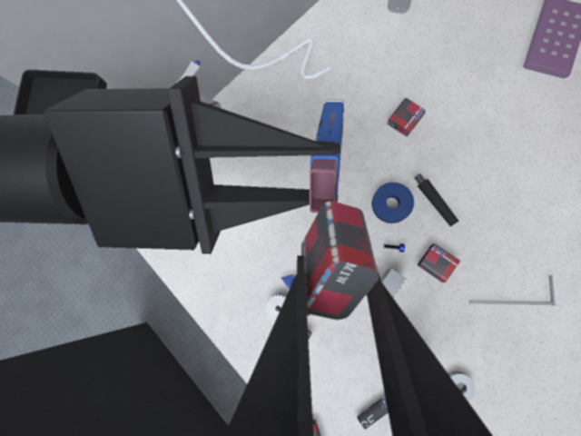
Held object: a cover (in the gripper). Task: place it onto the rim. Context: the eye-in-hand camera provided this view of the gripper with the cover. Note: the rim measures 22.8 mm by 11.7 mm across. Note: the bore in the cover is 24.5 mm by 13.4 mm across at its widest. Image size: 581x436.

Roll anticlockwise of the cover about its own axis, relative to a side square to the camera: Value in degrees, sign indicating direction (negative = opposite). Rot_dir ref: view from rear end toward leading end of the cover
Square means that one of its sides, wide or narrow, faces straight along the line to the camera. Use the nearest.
-30

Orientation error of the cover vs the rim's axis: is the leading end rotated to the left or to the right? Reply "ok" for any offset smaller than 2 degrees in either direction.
left

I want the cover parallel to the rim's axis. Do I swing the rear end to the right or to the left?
left

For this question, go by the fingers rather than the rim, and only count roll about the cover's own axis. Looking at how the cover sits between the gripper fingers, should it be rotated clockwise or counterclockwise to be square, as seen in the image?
Counterclockwise

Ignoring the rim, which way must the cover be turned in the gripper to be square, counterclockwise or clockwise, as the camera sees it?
It must be turned counterclockwise in the gripper.

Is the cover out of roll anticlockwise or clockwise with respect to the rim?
clockwise

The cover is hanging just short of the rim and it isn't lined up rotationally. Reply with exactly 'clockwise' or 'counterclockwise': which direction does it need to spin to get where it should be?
counterclockwise

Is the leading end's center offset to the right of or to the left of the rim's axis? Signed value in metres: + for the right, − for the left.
0.0056

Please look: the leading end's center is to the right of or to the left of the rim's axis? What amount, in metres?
0.0056 m right

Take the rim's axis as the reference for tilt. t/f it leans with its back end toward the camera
false

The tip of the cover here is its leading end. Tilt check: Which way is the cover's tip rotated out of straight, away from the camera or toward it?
The tip is rotated 6° toward the camera.

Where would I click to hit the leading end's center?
[331, 231]

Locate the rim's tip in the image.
[322, 192]

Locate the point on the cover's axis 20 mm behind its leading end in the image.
[336, 270]

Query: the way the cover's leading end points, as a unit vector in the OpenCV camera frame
[0.00, -0.65, 0.76]

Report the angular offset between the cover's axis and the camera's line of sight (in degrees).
43

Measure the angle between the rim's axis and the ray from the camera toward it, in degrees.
30

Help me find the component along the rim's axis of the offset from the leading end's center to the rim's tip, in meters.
0.0290

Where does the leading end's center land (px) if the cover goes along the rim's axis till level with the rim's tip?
[334, 193]
